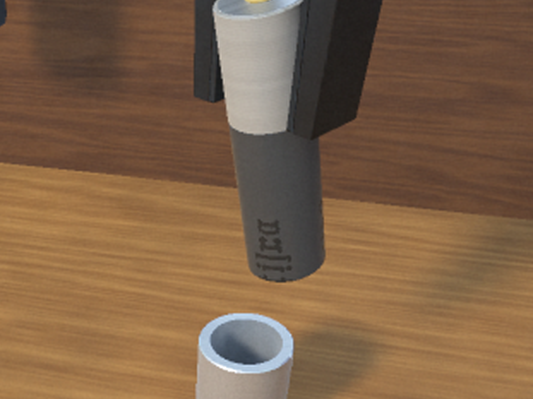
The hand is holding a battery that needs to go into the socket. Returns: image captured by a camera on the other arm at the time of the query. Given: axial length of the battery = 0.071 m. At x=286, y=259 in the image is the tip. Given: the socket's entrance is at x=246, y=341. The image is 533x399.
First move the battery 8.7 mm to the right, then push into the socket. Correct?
Not yet. That move goes the wrong way. Tilt the battery's top 10° to the right and 4° away from the viewer, pivoting on its tip. Shift the battery 8.7 mm to the left. Then push it straight in.
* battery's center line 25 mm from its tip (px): x=278, y=179
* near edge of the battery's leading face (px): x=284, y=283
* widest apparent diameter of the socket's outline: 73 px
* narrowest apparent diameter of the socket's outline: 45 px
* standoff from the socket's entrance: 30.4 mm
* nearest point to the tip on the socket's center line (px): x=254, y=256
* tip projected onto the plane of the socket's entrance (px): x=275, y=344
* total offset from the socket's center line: 8.7 mm
